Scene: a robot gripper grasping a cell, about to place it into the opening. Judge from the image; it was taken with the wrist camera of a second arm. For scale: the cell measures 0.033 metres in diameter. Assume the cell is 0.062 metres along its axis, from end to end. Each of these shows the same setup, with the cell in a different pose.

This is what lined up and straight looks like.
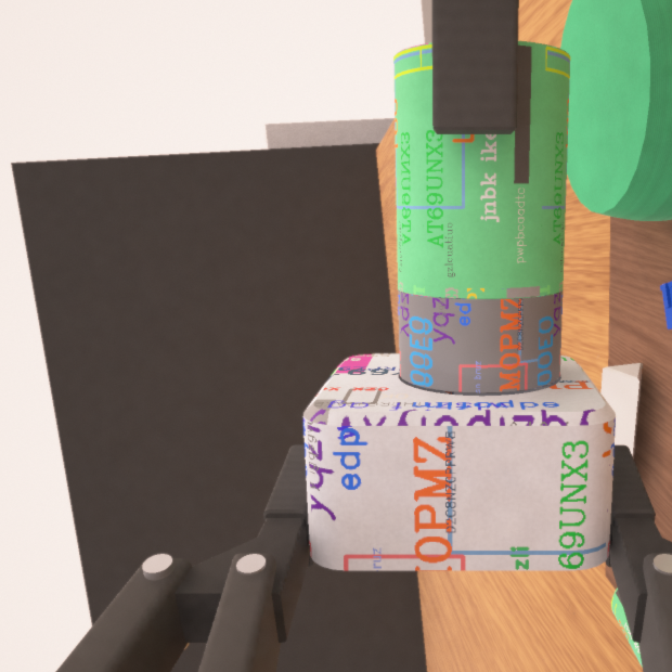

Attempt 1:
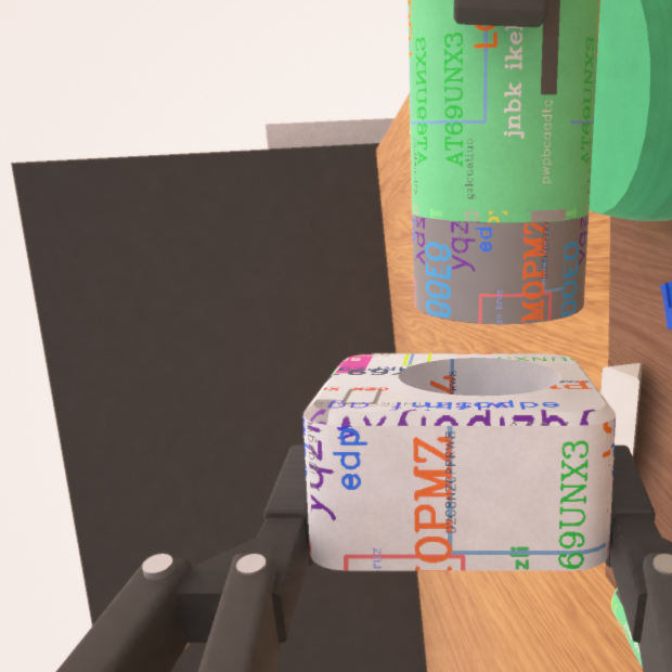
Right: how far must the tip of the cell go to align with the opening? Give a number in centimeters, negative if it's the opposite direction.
-0.37

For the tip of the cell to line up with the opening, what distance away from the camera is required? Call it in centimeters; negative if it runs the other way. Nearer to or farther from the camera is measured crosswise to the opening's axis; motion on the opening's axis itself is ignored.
0.42

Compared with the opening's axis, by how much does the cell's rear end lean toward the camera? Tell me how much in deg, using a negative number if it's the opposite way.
5.2

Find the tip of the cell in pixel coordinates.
(498, 304)

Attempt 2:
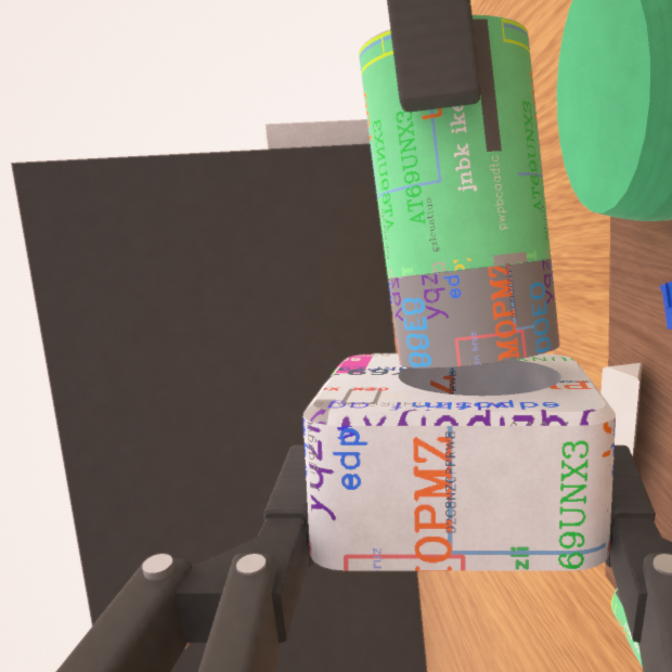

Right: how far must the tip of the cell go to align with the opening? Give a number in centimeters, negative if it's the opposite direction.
0.00

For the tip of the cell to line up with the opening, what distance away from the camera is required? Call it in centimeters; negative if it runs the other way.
-0.01

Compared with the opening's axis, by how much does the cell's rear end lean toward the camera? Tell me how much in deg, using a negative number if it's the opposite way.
-4.9

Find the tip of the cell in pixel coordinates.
(479, 355)

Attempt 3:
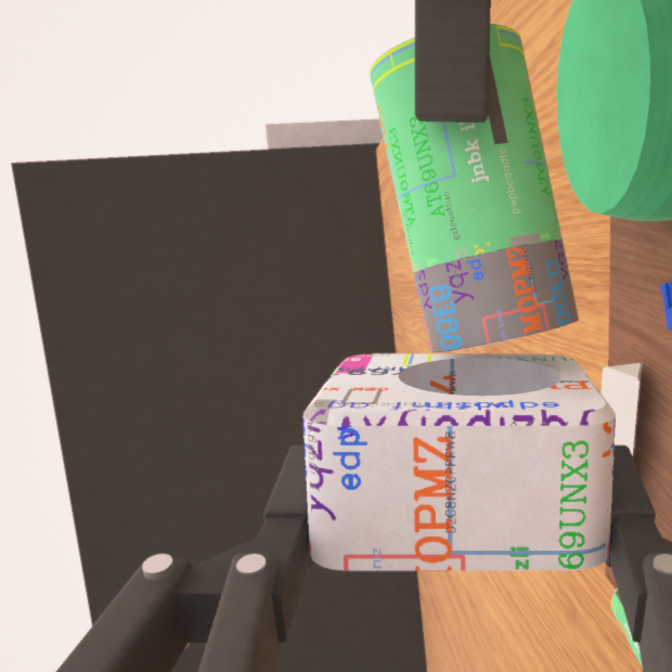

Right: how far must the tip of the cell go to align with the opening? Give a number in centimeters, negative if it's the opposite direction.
-0.53

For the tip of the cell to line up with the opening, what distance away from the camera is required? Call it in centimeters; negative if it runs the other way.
-1.16

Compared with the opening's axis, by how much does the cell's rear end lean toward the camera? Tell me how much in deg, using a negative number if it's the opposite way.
-7.4

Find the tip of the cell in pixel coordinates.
(504, 336)
